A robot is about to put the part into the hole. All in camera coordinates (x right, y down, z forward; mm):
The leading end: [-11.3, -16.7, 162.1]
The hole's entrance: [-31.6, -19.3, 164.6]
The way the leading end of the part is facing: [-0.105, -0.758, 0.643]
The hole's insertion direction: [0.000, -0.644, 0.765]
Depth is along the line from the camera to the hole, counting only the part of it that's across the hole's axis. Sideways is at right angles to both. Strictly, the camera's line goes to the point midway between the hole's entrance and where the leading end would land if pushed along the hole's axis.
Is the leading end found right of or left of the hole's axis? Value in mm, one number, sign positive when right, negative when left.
19.9

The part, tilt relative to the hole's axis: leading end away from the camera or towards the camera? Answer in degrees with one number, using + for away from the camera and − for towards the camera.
-8

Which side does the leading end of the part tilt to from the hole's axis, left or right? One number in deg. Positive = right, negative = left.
-8
